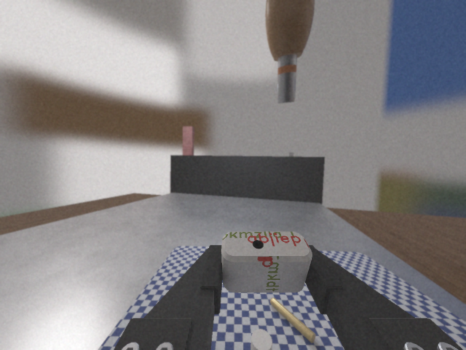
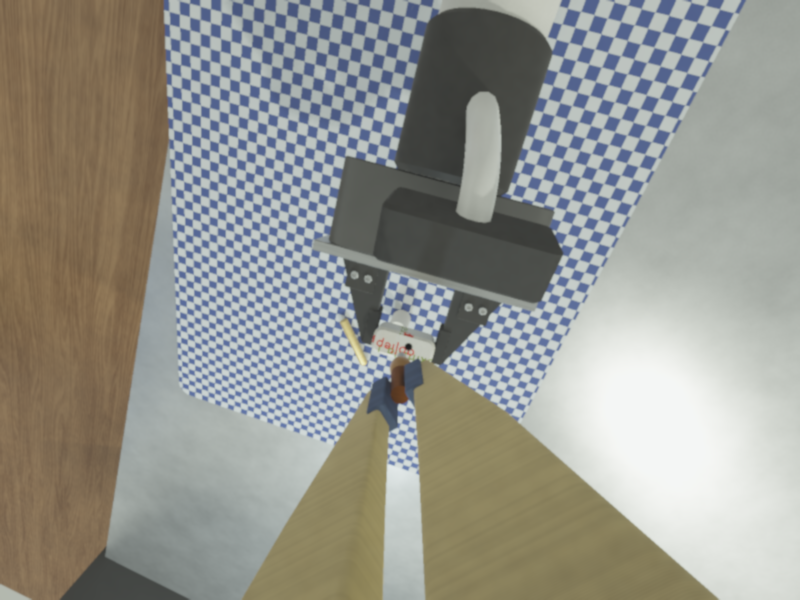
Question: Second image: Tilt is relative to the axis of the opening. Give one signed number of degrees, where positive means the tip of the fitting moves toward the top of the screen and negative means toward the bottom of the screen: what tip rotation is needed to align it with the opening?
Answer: -4
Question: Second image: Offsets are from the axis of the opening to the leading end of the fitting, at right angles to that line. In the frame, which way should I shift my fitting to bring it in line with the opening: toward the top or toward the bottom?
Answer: bottom
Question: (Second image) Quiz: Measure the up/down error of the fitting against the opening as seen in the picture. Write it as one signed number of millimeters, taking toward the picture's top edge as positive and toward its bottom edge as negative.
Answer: +7.9 mm
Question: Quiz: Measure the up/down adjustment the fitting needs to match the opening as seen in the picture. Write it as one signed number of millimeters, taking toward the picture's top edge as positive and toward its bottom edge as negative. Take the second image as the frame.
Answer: -7.9 mm
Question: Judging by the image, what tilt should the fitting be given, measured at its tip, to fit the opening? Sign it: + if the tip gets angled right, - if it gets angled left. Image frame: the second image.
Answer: 4°
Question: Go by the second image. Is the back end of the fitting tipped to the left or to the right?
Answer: right
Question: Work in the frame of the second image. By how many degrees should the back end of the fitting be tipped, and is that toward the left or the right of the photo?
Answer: 4°, toward the left.
